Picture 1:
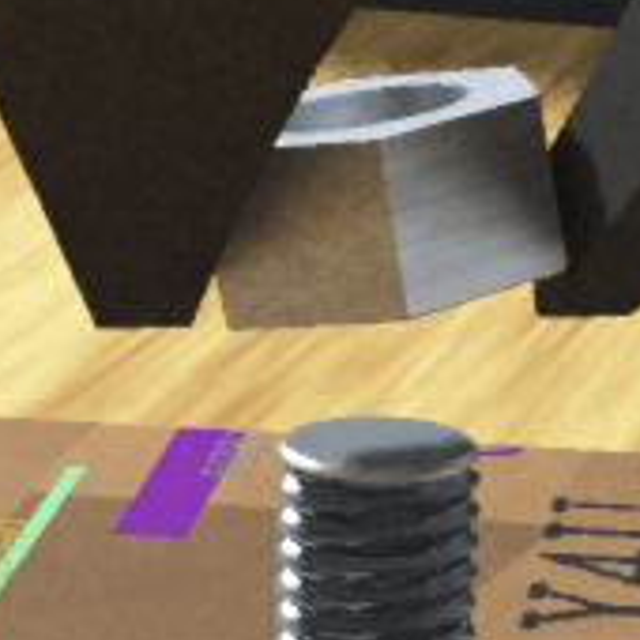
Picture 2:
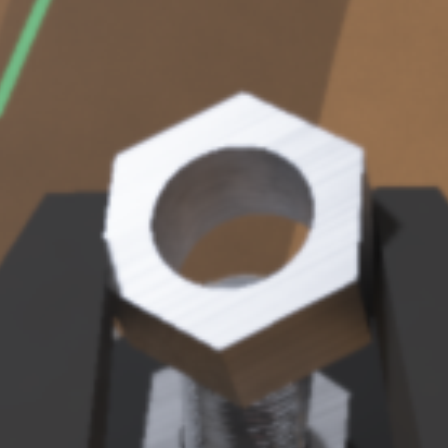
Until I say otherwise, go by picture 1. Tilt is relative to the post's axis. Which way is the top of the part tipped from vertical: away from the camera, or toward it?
away

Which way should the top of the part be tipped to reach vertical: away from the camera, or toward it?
toward

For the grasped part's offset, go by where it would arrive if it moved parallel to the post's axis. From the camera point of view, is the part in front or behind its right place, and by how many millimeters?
Behind, 1 mm

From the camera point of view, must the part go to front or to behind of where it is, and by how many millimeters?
To front, 1 mm

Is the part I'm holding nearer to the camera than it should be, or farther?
It's farther than it should be.

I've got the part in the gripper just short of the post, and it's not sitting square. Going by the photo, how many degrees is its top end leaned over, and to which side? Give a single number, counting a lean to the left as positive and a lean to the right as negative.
10.8°

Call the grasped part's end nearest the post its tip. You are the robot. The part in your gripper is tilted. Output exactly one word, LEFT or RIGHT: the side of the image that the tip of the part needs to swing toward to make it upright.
LEFT
